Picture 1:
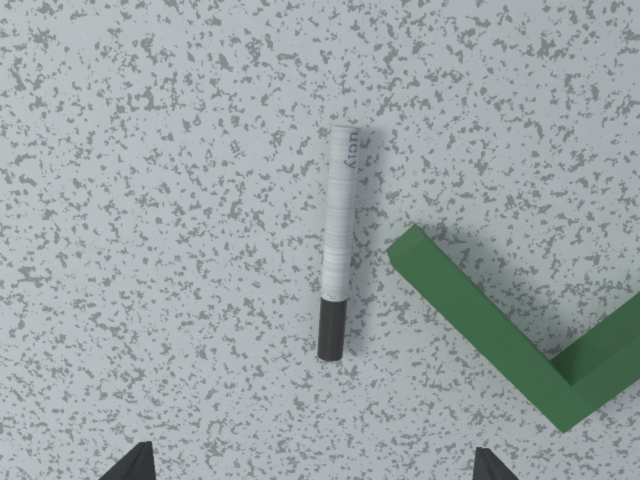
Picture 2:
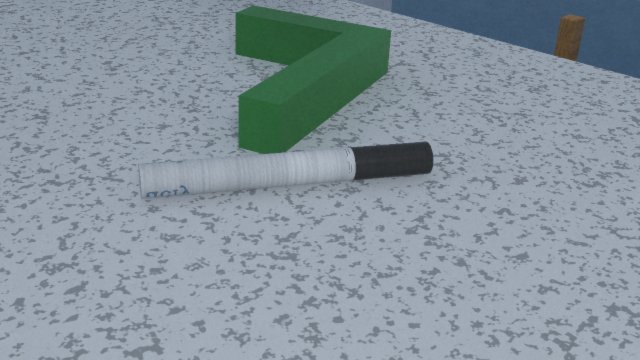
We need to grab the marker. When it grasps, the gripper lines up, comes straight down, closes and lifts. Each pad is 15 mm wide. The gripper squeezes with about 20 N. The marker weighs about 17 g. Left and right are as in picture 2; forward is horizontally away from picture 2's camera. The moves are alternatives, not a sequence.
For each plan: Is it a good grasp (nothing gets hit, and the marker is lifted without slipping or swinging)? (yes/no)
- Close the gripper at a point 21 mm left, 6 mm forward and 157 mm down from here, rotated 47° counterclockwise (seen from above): yes
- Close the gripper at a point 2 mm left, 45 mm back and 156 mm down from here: no
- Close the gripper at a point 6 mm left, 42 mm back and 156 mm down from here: no
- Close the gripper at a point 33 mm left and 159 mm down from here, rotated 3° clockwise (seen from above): no
